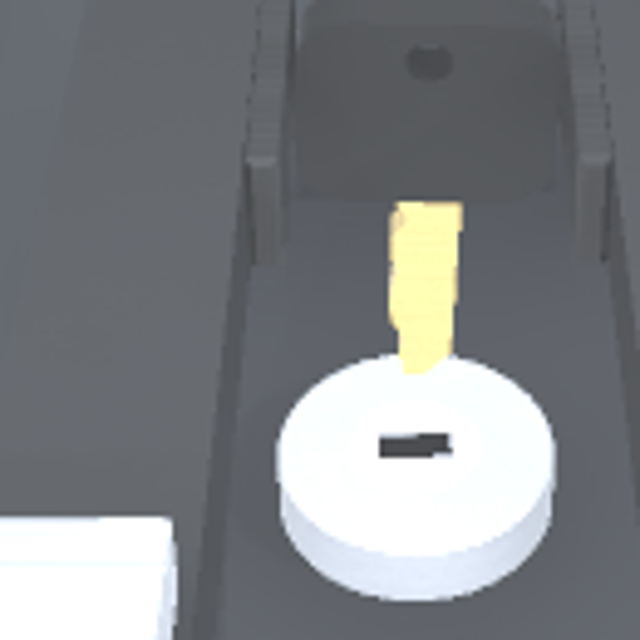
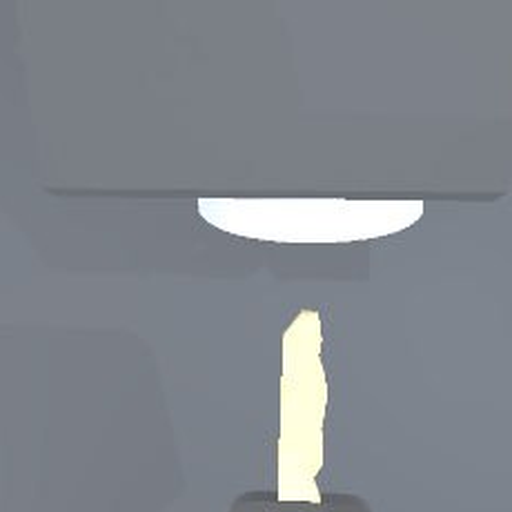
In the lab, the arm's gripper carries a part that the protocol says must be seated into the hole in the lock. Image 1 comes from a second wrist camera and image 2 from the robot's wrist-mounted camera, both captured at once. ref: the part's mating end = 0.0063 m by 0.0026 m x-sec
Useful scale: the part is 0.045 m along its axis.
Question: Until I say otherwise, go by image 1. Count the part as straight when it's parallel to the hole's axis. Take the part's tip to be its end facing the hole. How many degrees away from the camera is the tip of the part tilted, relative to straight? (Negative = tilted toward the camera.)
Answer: 11°
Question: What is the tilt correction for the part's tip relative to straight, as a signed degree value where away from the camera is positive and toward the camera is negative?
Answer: -11°
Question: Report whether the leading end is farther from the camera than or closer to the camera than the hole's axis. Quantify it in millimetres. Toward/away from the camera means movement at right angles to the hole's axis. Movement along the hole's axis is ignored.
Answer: 1.6 mm closer
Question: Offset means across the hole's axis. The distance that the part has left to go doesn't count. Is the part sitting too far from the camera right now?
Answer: No
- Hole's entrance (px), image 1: [415, 446]
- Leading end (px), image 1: [414, 361]
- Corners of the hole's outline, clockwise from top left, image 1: [379, 435], [450, 433], [452, 456], [380, 458]
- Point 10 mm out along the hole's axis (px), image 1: [414, 368]
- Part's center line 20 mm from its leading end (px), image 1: [420, 220]
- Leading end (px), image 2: [310, 313]
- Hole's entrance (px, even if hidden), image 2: [310, 209]
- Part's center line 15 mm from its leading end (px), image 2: [305, 429]
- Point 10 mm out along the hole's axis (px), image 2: [310, 290]
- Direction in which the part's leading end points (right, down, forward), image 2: [0.04, -0.95, -0.32]
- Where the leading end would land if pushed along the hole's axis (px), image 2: [310, 213]
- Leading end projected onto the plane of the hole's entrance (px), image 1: [415, 458]
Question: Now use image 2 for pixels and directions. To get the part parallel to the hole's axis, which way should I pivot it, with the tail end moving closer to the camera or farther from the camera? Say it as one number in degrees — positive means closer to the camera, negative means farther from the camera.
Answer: -11
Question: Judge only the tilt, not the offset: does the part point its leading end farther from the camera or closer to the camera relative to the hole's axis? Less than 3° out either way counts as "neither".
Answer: Farther
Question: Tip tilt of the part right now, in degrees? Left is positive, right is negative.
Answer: -2°
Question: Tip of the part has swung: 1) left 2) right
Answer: 2
